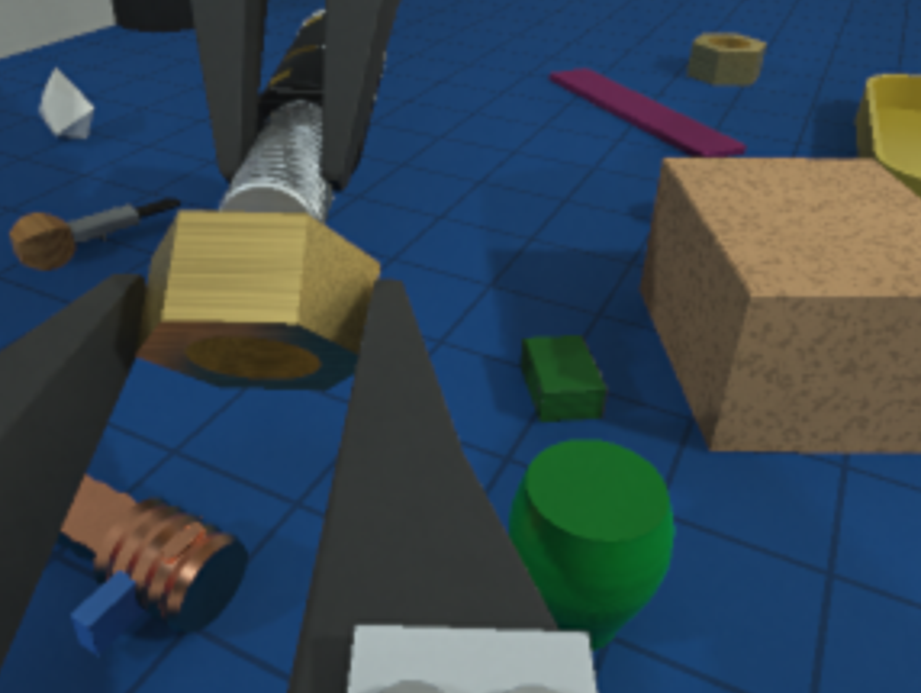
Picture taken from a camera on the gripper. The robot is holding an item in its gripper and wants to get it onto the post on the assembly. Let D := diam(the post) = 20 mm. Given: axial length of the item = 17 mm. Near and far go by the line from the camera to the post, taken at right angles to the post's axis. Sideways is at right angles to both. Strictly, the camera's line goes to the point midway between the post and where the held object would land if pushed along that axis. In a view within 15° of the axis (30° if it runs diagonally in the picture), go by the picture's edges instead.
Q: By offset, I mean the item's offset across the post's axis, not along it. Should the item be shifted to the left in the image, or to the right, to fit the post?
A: It should be shifted to the left.
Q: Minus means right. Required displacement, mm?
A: 1 mm
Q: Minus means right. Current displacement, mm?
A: -1 mm
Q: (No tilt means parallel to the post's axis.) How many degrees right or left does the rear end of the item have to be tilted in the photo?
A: 13° left.
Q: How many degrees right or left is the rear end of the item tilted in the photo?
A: 13° right.
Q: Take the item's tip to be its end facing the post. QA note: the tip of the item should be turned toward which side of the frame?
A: Right
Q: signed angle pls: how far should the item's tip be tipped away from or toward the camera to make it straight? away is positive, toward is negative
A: +33°
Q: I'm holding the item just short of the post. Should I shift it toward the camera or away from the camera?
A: I should shift it away from the camera.
